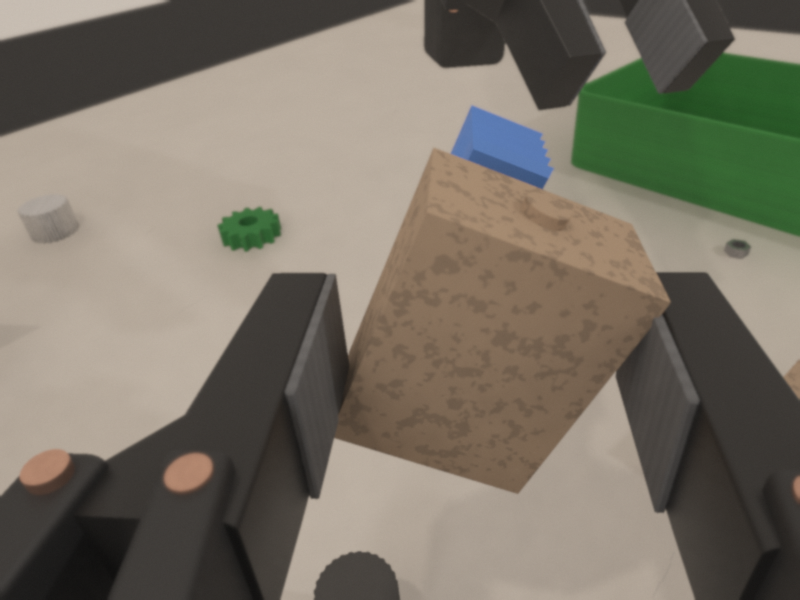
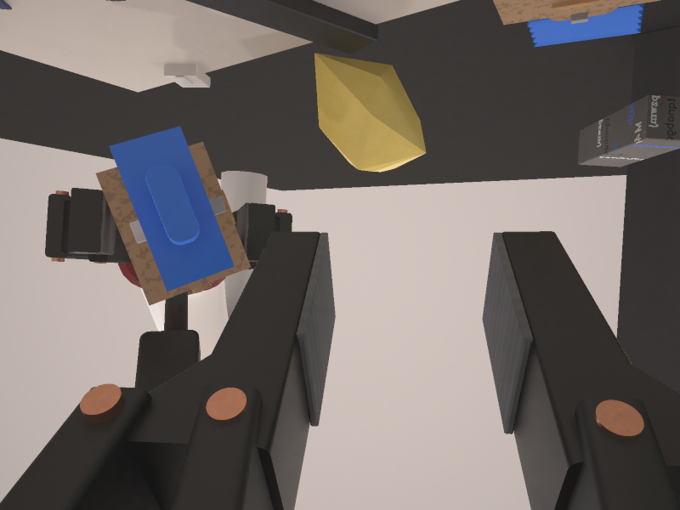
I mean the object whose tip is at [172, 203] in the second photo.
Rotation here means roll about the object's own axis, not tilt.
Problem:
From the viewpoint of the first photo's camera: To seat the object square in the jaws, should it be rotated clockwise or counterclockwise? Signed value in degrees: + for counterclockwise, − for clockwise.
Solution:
+24

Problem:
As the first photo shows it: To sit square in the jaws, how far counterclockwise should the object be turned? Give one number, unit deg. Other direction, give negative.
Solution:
+24
